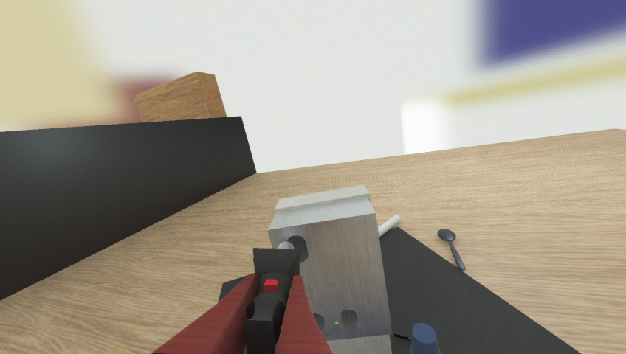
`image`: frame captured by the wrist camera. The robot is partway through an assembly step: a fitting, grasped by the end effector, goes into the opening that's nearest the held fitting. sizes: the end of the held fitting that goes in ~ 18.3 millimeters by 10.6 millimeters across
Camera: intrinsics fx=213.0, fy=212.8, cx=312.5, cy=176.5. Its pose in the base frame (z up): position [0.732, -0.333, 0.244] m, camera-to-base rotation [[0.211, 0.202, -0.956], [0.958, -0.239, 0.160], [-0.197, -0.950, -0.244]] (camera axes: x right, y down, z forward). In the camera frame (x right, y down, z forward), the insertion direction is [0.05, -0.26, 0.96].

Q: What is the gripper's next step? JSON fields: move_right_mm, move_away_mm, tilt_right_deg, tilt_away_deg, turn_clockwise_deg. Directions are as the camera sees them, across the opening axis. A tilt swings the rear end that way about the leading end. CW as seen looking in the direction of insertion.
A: {"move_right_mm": 6.4, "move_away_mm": -3.5, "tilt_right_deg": 0, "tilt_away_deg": 2, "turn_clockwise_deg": -11}

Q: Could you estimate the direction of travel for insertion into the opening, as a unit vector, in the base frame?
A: [-0.96, 0.27, 0.00]

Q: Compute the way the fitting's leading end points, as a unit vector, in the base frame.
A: [-0.97, 0.25, -0.03]

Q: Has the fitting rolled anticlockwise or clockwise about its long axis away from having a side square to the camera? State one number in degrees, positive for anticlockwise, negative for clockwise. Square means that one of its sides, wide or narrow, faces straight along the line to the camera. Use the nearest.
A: 16

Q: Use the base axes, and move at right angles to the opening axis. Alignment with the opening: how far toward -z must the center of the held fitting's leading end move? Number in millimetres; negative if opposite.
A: -0.5

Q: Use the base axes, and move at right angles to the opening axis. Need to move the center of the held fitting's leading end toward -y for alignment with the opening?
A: no
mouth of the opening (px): (297, 249)
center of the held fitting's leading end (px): (286, 253)
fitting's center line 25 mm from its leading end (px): (279, 279)
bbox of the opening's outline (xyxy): [286, 235, 308, 262]
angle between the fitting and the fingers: 2°
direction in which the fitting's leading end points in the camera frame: [0.05, -0.23, 0.97]
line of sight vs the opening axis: 34°
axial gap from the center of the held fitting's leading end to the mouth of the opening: 1.9 mm
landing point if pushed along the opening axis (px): (287, 251)
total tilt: 2°
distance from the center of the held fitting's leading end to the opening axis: 7.3 mm
